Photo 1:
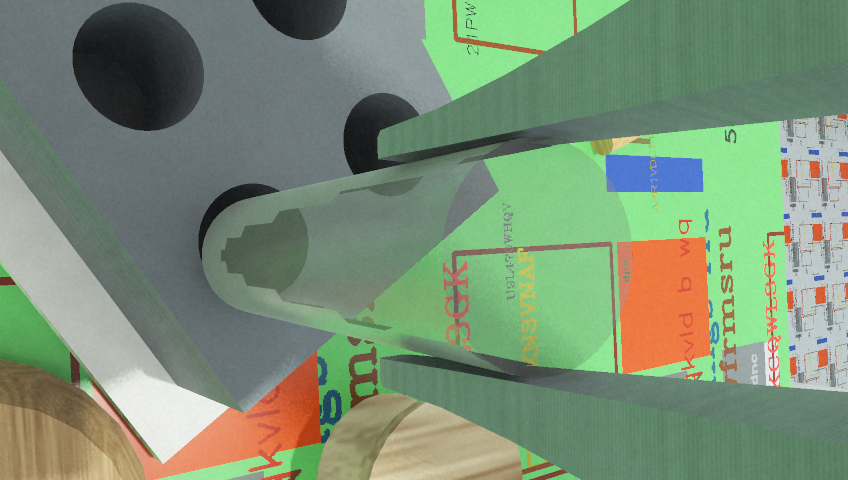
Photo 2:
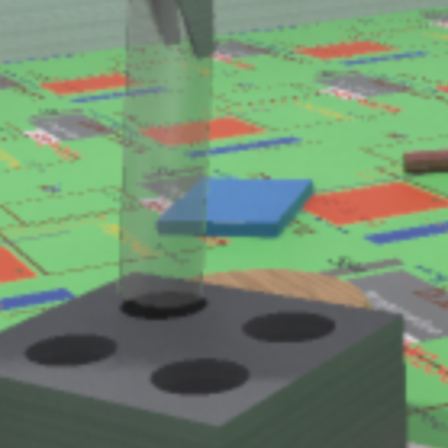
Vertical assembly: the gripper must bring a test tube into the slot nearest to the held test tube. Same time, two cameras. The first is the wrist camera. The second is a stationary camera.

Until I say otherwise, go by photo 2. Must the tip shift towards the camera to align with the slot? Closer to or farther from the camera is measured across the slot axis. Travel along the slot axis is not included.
yes

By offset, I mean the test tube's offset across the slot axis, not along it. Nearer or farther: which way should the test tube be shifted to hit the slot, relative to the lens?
Nearer

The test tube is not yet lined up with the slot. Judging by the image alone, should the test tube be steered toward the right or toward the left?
Toward the right

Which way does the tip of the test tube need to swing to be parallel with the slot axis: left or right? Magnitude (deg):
right, 6°

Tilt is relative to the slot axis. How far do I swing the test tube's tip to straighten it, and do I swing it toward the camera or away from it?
3°, away from the camera

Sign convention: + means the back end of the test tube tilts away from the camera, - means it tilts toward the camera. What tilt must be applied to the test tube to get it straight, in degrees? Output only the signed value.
-3
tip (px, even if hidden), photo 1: [258, 255]
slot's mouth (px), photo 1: [255, 241]
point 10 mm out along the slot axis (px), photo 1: [279, 240]
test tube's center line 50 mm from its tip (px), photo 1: [381, 256]
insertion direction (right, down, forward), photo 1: [-0.59, 0.02, 0.81]
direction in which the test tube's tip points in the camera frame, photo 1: [-0.49, 0.01, 0.87]
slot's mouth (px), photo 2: [163, 305]
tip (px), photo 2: [160, 297]
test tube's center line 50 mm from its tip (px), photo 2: [167, 98]
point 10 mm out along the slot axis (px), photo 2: [160, 266]
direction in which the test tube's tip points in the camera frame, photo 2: [-0.03, 0.98, 0.17]
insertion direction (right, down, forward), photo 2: [0.08, 0.97, 0.21]
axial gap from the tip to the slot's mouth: 1 mm
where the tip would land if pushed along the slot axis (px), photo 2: [160, 302]
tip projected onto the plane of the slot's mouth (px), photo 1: [255, 255]

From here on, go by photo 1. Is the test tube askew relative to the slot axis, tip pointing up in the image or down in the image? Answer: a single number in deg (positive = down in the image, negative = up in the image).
0
